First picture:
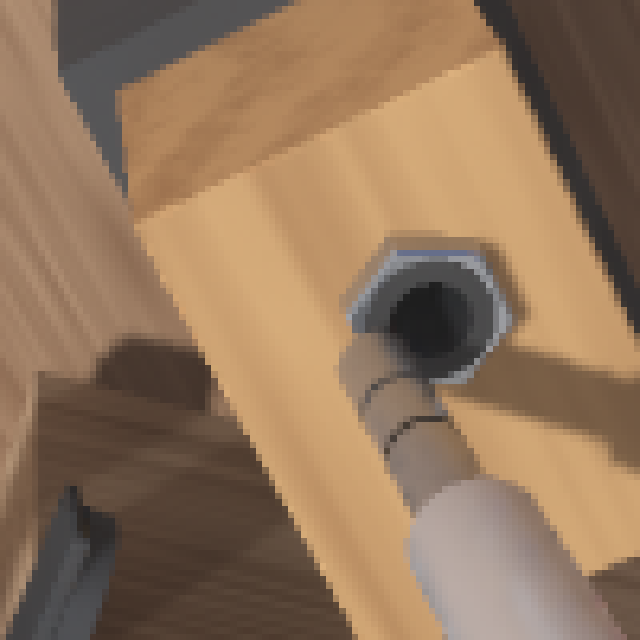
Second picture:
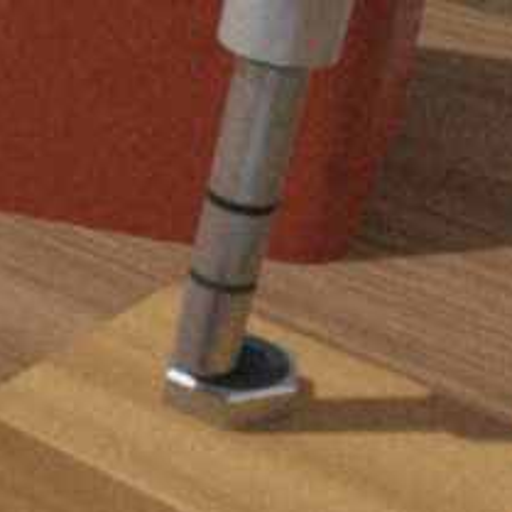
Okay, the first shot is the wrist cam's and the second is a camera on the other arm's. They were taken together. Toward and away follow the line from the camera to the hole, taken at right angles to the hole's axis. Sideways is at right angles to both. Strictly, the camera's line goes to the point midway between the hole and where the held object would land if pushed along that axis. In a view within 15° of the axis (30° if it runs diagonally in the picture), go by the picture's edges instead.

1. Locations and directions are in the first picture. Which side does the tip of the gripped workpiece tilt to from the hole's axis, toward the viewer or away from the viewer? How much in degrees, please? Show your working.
Tip at (371, 360)
30 mm back along its center line: (476, 540)
If it were straight, that would be at (433, 540)
The difference has a component of 14.6 px away from the viewer
At about 12.12 px/mm, that's 14.6 / 12.12 = 1.2 mm
Its tail end leans asin(1.2 / 30) = 2° that way, so its tip points toward the viewer
Answer: 2° toward
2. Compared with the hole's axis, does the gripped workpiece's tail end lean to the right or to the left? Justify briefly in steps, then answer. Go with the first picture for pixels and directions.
Tip at (371, 360)
30 mm back along its center line: (476, 540)
If it were straight, that would be at (433, 540)
The difference has a component of 40.4 px to the right
At about 14.13 px/mm, that's 40.4 / 14.13 = 2.9 mm
Its tail end leans asin(2.9 / 30) = 6° that way, so its tip points to the left
Answer: right
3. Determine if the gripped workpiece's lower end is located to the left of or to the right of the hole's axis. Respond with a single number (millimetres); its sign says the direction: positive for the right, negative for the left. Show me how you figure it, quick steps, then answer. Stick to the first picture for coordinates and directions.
Tip at (371, 360), hole at (431, 320)
Gap along the axis ≈ 2.1 mm
Pushed straight in, it lands at (367, 349)
Its miss has a component of 69.8 px to the left
Scale that way ≈ 11.88 px/mm
Offset = 69.8 / 11.88 = 5.9 mm
Answer: -5.9
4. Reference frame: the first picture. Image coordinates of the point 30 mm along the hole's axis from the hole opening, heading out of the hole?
(503, 492)
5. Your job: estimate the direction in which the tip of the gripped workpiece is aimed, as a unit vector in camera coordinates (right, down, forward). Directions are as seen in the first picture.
[-0.10, -0.37, 0.92]
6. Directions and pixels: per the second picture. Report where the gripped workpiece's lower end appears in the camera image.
(202, 364)
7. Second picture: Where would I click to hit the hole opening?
(233, 360)
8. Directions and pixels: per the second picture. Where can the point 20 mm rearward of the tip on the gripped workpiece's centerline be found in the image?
(250, 163)
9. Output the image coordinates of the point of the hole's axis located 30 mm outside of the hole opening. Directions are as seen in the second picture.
(279, 56)
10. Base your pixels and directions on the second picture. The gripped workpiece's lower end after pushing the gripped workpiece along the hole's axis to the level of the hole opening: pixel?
(200, 383)
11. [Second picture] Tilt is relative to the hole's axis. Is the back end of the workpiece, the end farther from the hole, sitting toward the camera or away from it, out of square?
Away from it
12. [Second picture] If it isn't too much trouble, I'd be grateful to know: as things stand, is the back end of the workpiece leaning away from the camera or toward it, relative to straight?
Away
